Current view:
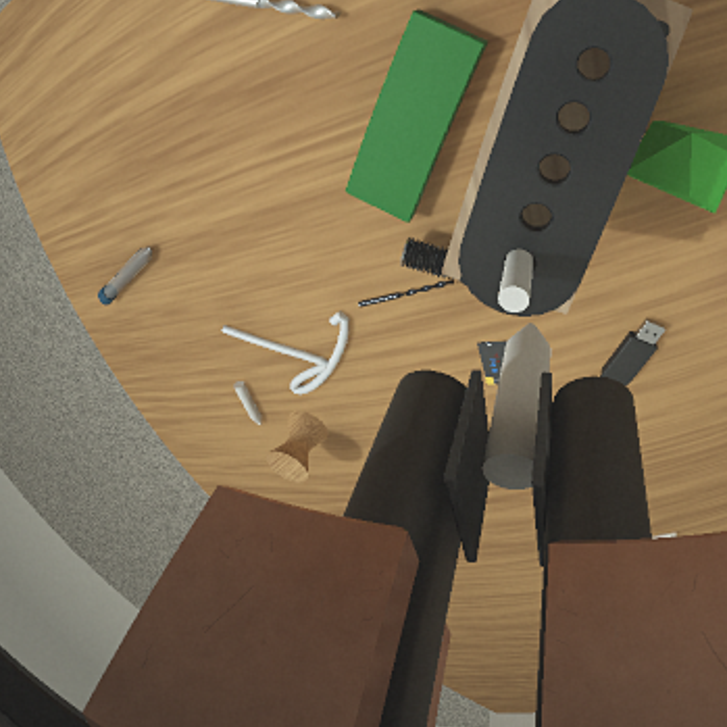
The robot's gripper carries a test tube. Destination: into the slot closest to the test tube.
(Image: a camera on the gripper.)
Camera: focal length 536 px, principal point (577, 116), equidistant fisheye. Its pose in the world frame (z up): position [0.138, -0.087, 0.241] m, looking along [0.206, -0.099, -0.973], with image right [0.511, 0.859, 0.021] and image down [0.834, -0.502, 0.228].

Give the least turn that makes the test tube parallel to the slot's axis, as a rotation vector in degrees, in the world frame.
[-1, 1, 0]
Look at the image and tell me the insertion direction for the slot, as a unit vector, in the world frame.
[0.00, 0.00, -1.00]
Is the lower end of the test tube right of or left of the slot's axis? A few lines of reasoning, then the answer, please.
Tip at (531, 327), slot at (536, 218)
Gap along the axis ≈ 56.1 mm
Pushed straight in, it lands at (542, 215)
Its miss has a component of 5.2 px right
Scale that way ≈ 3.42 px/mm
Offset = 5.2 / 3.42 = 1.5 mm
Final answer: Right
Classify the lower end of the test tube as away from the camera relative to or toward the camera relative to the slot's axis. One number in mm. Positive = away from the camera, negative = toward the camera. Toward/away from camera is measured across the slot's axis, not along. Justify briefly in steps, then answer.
Tip at (531, 327), slot at (536, 218)
Gap along the axis ≈ 56.1 mm
Pushed straight in, it lands at (542, 215)
Its miss has a component of 4.1 px toward the camera
Scale that way ≈ 3.1 px/mm
Offset = 4.1 / 3.1 = 1.3 mm
Final answer: -1.3
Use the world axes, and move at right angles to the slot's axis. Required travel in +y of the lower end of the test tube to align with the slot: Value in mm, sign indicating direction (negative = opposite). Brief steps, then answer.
Move right ≈ -1.5 mm, along [0.62, 0.79, 0.00]
Move away from the camera ≈ 1.3 mm, along [0.79, -0.62, 0.00]
y: -1.5 × 0.79 + 1.3 × -0.62 = -2.0 mm
Final answer: -2.0
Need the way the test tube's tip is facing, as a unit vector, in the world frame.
[0.02, 0.01, -1.00]
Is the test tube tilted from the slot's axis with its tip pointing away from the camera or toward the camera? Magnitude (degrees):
Away, 1 degree
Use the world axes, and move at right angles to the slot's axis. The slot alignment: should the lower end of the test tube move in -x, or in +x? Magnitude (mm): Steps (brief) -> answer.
Move right ≈ -1.5 mm, along [0.62, 0.79, 0.00]
Move away from the camera ≈ 1.3 mm, along [0.79, -0.62, 0.00]
x: -1.5 × 0.62 + 1.3 × 0.79 = 0.1 mm
Final answer: +x, 0.1 mm
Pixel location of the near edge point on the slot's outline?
(537, 204)
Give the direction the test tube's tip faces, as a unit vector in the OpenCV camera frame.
[0.00, -0.22, 0.98]
